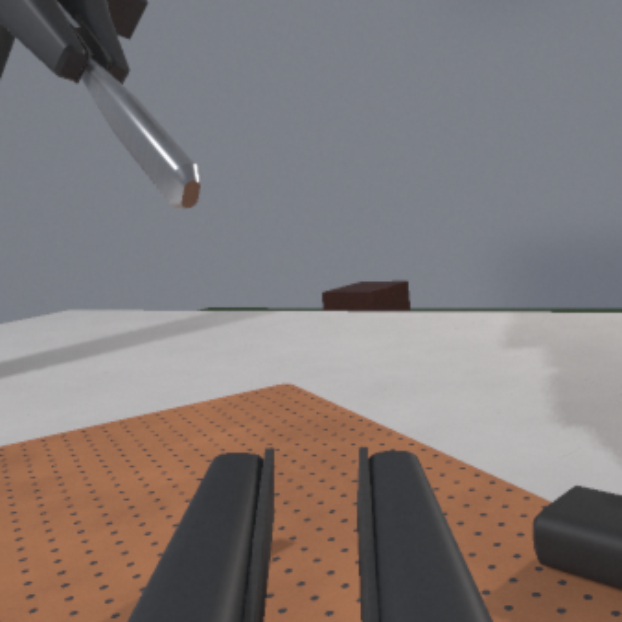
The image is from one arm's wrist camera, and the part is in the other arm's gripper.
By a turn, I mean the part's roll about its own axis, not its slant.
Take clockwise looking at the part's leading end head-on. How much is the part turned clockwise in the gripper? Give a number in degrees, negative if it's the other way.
-18

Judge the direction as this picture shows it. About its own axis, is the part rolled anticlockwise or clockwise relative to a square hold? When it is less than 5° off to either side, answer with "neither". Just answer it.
Anticlockwise
